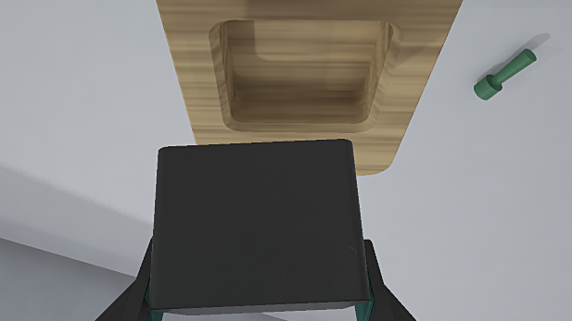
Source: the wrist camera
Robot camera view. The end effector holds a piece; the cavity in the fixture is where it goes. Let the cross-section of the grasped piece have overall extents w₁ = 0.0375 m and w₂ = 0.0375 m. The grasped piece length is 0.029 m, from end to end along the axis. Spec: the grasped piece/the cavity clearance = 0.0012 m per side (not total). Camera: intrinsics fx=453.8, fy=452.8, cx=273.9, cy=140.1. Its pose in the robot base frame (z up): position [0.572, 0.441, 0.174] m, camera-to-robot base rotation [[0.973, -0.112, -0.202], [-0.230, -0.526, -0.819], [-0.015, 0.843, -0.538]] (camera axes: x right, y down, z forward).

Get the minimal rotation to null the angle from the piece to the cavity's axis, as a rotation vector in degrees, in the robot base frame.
[-11, -1, 0]
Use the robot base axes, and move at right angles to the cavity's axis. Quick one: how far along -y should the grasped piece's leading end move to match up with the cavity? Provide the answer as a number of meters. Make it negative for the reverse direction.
0.002
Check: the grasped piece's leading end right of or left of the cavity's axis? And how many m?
Left, 0.010 m
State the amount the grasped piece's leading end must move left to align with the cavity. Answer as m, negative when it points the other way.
-0.010
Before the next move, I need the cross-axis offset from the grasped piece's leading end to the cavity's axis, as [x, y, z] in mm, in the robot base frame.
[10.0, -2.0, 0.0]
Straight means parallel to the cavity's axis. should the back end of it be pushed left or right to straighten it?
left
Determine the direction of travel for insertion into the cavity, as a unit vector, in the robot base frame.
[0.00, 0.00, -1.00]
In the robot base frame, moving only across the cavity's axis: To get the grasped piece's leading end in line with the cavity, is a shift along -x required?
No
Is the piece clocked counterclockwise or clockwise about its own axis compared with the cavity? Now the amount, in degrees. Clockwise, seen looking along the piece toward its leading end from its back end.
Counterclockwise, 1°
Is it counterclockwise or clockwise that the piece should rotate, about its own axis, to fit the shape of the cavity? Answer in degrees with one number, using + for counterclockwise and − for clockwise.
-1
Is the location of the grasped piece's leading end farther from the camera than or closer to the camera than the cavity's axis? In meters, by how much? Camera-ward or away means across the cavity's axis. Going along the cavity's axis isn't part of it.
0.000 m
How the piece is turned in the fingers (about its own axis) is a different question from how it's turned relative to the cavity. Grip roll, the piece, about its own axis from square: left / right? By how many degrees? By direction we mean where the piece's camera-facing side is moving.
Left, 2°
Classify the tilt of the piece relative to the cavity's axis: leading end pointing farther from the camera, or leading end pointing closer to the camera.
Closer
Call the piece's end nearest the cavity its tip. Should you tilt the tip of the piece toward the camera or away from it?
away
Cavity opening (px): x=302, y=85
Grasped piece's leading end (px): x=259, y=173
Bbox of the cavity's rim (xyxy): [215, 26, 398, 129]
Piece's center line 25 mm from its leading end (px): x=262, y=288
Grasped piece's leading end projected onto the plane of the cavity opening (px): x=262, y=85
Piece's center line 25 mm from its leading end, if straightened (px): x=255, y=285
